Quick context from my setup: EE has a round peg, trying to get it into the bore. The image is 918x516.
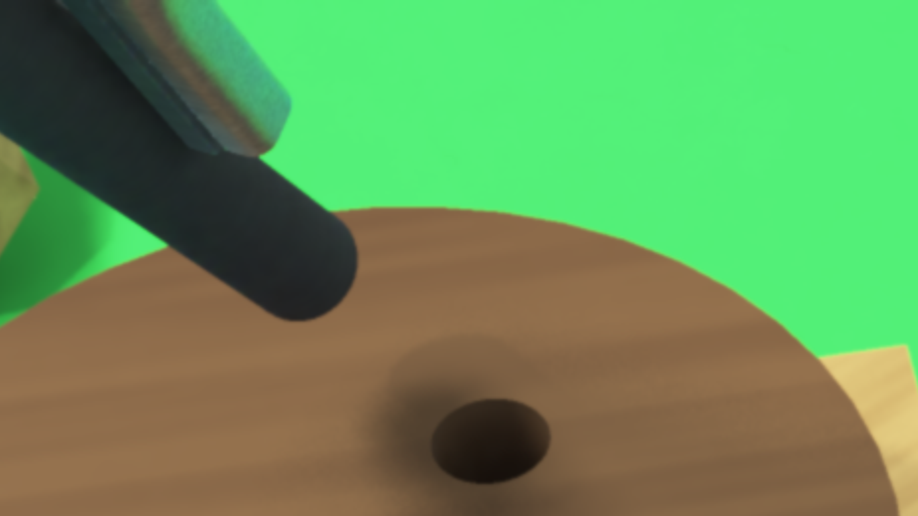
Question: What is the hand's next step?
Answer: Tilt the round peg's tail end 17° right and 30° away from the camera, pivoting on its leading end. Shift the round peg 11.5 mm right and 6.8 mm towards the camera. Then push it straight in.
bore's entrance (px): (490, 440)
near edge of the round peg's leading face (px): (319, 317)
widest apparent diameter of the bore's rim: 120 px
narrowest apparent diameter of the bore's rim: 84 px
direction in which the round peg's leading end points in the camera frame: [0.23, 0.19, 0.95]
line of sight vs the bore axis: 45°
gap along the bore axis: 14.1 mm
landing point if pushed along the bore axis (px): (327, 402)
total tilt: 34°
